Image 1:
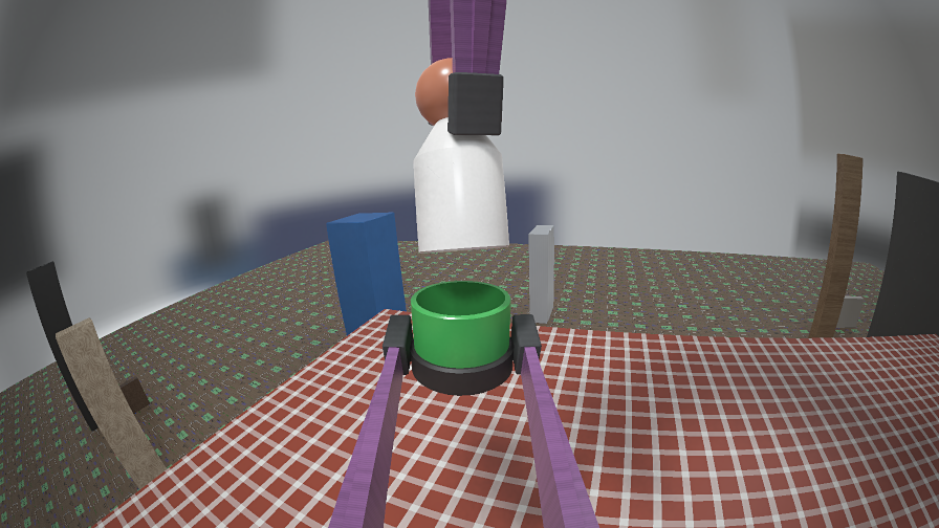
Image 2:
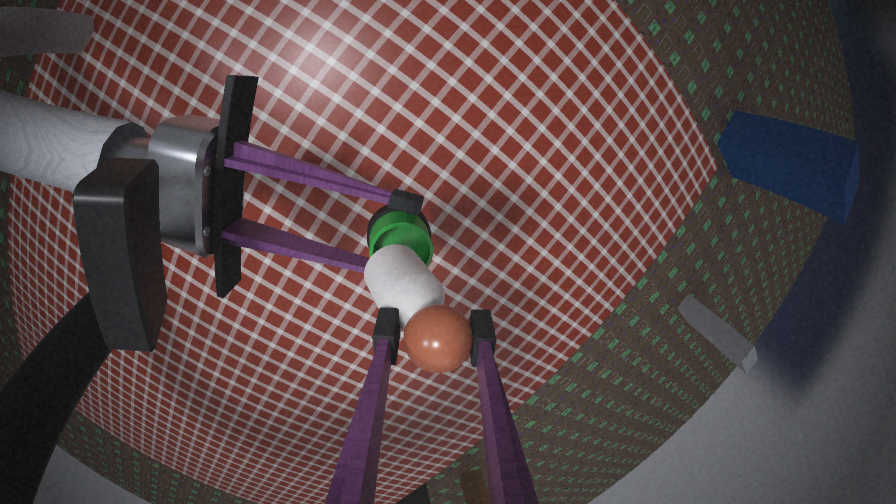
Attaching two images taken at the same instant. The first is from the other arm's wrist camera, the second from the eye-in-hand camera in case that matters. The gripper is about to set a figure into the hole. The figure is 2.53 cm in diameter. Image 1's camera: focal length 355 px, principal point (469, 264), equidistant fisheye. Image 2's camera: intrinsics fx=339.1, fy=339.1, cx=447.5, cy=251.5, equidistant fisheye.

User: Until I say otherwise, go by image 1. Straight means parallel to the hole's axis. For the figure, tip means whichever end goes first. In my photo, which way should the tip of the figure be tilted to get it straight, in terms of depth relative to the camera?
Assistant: Away from the camera

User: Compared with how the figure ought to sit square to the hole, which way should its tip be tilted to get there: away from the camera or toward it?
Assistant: Away from the camera

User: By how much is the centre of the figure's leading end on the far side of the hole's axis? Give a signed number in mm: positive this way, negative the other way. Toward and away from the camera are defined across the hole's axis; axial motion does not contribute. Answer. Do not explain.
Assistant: -5.2

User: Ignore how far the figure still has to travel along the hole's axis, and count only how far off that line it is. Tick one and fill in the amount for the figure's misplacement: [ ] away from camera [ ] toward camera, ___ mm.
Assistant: Toward camera, 5.2 mm

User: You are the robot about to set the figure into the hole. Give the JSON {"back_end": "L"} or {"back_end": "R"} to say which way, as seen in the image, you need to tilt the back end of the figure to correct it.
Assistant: {"back_end": "R"}

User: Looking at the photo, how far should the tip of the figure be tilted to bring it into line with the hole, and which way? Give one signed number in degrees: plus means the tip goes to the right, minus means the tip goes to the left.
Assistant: -3°
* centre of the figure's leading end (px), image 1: (464, 250)
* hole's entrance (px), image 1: (460, 296)
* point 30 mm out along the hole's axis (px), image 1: (458, 198)
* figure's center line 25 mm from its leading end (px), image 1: (458, 163)
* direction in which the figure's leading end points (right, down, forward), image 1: [0.07, 1.00, 0.03]
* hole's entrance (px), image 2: (401, 252)
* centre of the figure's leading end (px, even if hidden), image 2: (392, 270)
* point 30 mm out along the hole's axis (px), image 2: (407, 287)
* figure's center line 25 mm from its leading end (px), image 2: (413, 302)
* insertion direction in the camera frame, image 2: [-0.20, -0.45, 0.87]
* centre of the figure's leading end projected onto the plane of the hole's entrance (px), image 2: (390, 253)
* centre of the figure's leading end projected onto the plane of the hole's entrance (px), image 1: (465, 303)

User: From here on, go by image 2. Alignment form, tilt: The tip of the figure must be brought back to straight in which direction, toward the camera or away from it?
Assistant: The tip must be brought back 2° away from the camera.

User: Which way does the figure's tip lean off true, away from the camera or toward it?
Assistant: Toward
